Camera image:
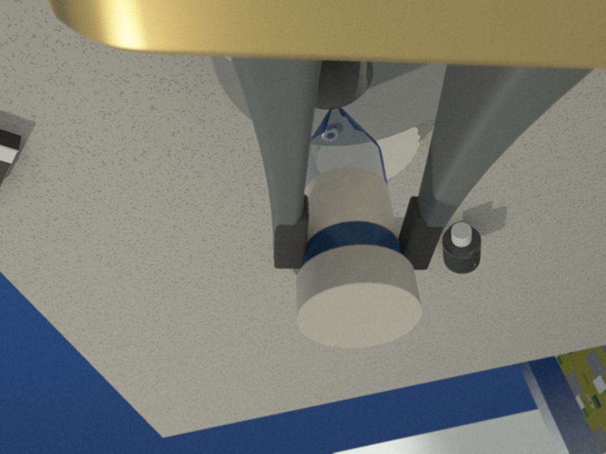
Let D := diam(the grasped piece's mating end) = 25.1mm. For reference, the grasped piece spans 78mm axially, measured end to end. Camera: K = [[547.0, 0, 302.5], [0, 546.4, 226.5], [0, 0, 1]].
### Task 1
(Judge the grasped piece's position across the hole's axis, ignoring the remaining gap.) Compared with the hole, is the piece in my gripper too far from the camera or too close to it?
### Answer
It's too far from the camera.

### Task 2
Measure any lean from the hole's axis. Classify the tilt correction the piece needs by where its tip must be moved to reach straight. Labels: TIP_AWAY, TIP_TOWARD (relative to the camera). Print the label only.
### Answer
TIP_TOWARD

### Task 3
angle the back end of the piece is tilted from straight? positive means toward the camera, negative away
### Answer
+7°

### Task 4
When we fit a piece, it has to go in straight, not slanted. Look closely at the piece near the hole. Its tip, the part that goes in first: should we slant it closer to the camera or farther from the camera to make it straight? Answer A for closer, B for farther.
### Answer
A

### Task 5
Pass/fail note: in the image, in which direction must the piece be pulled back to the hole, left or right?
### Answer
Right

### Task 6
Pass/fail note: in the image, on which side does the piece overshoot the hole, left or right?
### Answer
Left

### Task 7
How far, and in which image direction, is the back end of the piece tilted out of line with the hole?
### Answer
7° to the left

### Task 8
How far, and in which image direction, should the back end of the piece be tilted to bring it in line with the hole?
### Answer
7° to the right
